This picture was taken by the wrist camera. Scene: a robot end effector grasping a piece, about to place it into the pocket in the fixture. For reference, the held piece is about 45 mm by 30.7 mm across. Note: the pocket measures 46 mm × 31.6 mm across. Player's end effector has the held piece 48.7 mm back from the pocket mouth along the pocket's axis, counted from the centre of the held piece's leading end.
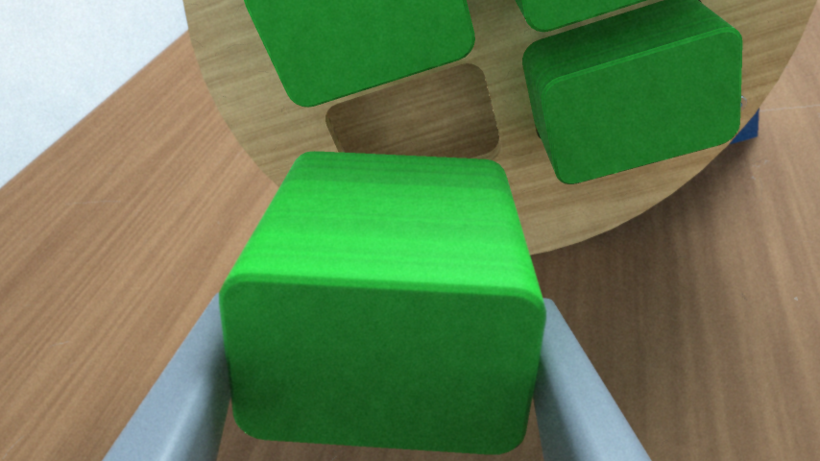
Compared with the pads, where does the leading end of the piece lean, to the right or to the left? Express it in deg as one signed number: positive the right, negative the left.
3
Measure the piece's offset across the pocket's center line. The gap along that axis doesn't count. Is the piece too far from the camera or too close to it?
Too close to the camera, by 5.2 mm.
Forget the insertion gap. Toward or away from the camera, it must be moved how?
Away from the camera
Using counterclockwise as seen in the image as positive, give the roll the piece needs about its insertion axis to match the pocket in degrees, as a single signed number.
20
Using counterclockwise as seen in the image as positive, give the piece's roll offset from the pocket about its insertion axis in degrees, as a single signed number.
-20
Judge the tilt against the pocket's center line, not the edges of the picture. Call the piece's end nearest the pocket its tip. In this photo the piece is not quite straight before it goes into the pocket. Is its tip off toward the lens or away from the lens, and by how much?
Away from the lens, 11°
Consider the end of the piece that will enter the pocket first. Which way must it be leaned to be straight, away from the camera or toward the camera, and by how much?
Toward the camera, 11°
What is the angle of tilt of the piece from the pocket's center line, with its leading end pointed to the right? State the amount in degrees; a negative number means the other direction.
3
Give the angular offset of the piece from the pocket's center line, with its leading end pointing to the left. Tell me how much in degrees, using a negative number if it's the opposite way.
-3
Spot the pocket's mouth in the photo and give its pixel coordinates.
(414, 133)
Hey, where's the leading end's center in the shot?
(397, 220)
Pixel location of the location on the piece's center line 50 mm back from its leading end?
(379, 368)
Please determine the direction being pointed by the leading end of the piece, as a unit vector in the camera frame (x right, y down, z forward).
[0.06, -0.47, 0.88]
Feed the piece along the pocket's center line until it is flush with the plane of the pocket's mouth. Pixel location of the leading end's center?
(395, 118)
